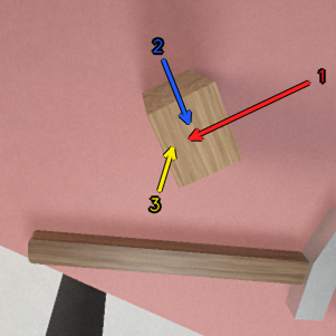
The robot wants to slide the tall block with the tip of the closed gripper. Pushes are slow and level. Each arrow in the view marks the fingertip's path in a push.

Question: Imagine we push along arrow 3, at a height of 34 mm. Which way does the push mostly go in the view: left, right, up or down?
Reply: up

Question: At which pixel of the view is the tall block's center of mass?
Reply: [184, 121]

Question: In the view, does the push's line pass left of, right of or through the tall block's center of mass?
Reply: Through it

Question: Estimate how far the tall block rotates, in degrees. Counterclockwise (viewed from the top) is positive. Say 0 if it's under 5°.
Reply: 0
